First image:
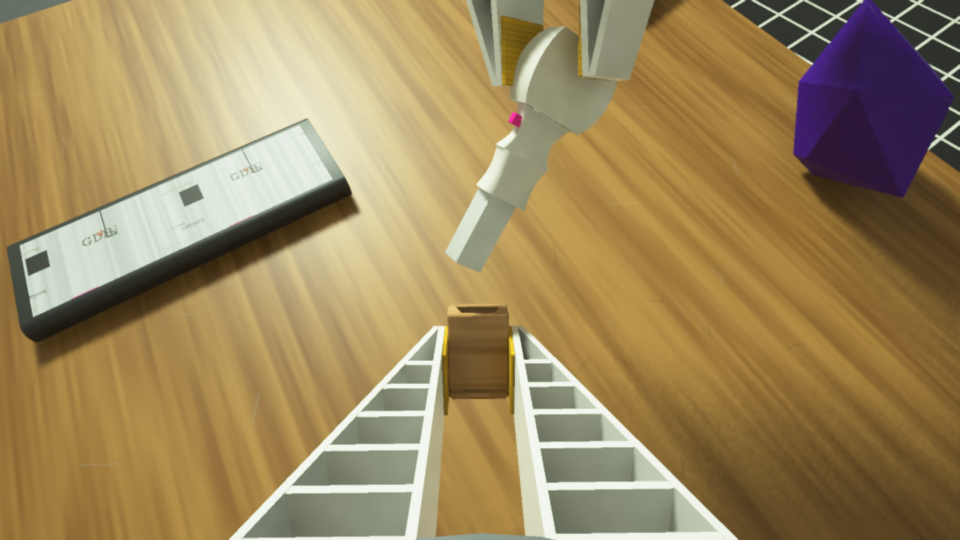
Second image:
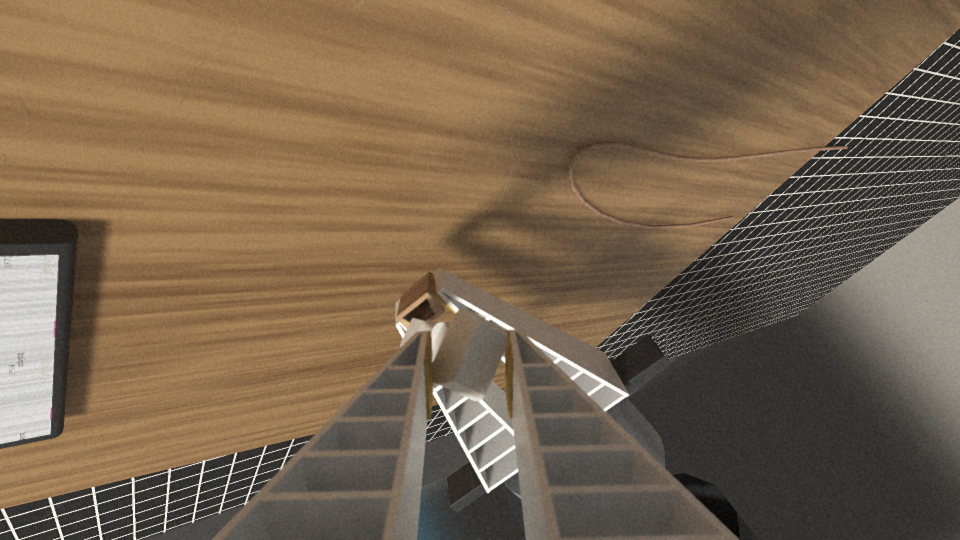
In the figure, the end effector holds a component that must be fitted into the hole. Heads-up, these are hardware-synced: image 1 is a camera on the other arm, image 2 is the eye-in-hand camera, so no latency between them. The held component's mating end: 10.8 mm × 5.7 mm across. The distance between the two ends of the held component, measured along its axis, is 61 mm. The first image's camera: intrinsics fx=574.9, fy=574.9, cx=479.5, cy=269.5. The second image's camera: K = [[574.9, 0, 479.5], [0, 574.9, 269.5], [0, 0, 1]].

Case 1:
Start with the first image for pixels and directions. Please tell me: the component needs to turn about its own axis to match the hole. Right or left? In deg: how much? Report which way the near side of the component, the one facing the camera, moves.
19° left

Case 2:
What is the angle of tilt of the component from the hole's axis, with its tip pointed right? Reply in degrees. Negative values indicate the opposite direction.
-29

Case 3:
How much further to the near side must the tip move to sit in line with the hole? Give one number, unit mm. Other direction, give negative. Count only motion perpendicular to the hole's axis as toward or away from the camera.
-0.3

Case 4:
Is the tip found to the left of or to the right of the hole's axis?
Left

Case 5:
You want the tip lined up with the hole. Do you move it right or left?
Right

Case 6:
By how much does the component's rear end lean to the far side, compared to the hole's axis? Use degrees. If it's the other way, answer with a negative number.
0
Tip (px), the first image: [464, 264]
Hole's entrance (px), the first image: [477, 308]
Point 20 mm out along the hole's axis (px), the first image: [477, 234]
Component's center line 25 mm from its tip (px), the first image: [510, 178]
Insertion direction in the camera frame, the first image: [0.01, 0.98, 0.22]
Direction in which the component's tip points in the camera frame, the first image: [-0.47, 0.86, 0.18]
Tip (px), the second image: [412, 334]
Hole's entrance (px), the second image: [420, 314]
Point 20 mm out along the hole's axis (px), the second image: [417, 338]
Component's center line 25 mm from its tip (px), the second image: [435, 343]
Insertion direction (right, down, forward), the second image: [-0.04, -0.34, 0.94]
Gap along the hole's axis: 12.3 mm
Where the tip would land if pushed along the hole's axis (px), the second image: [414, 320]
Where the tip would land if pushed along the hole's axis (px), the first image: [465, 309]

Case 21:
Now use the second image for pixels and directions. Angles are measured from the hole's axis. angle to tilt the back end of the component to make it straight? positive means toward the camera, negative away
-23°
